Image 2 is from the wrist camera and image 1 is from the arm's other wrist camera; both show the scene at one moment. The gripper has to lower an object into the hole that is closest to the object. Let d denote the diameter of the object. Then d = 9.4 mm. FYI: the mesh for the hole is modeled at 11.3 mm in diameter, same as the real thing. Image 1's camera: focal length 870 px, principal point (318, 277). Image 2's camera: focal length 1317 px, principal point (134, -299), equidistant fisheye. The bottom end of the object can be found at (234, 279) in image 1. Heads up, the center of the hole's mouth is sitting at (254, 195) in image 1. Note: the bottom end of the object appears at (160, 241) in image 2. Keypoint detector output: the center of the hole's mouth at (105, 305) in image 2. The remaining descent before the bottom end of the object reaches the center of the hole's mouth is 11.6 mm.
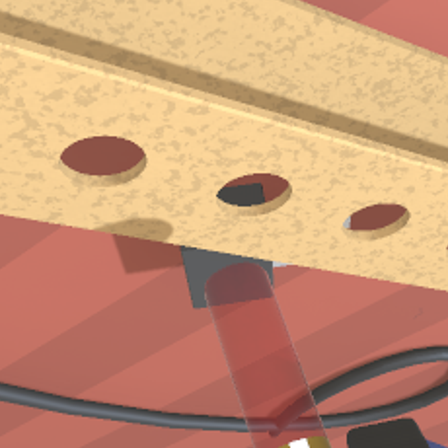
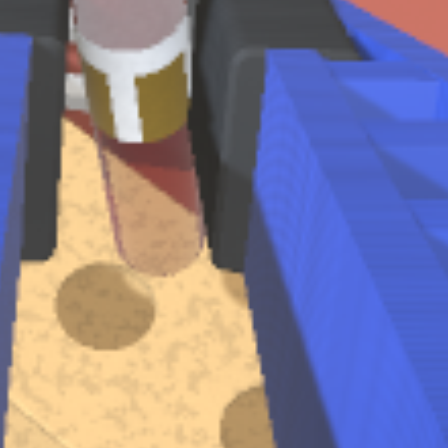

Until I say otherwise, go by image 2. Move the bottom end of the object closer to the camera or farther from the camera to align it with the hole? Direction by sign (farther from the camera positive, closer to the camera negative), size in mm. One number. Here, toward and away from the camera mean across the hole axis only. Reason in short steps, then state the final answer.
Image 2: tip at (160, 241), hole at (105, 305)
Image 1: tip at (234, 279), hole at (254, 195)
Let g be the gap along the axis, d the offset away from image 2's camera, and s the offset to the right in image 2
s ≈ 4.7 mm
In image 2 it looks 7.6 mm out along the axis: 0.43 g + 0.9 d - 0.03 s = 7.6
In image 1 it looks 11.2 mm out along the axis: 0.84 g + 0.54 d - 0.05 s = 11.2
Solving: g = 11.7 mm, d = 3.0 mm
So: -3.0

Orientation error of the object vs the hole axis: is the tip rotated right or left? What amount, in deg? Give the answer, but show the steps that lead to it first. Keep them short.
Tip at (160, 241)
30 mm back along its center line: (138, 78)
If it were straight, that would be at (191, 80)
The difference has a component of 52.7 px left
At about 11.44 px/mm, that's 52.7 / 11.44 = 4.6 mm
Its rear end leans asin(4.6 / 30) = 9° that way, so its tip points right
So: right, 9°

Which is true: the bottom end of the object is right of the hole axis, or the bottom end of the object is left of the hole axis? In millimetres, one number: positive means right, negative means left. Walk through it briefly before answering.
Tip at (160, 241), hole at (105, 305)
Gap along the axis ≈ 11.6 mm
Pushed straight in, it lands at (151, 288)
Its miss has a component of 41.9 px right
Scale that way ≈ 8.98 px/mm
Offset = 41.9 / 8.98 = 4.7 mm
So: 4.7
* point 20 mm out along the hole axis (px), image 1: (275, 317)
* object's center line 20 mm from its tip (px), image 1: (277, 404)
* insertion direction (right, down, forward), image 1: [-0.18, -0.87, 0.45]
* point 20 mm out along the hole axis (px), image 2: (117, 221)
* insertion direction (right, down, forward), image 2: [-0.07, 0.78, 0.62]
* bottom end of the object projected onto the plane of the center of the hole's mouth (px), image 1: (223, 210)
